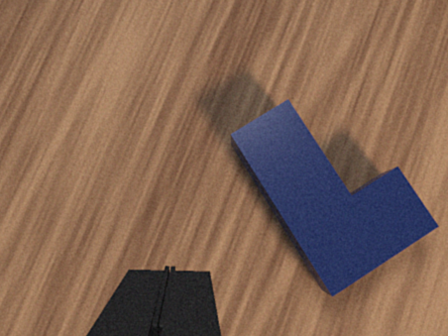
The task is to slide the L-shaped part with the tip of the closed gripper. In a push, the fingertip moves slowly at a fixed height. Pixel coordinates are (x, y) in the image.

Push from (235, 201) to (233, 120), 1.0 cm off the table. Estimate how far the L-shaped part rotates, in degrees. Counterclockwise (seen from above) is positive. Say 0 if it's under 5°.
-12
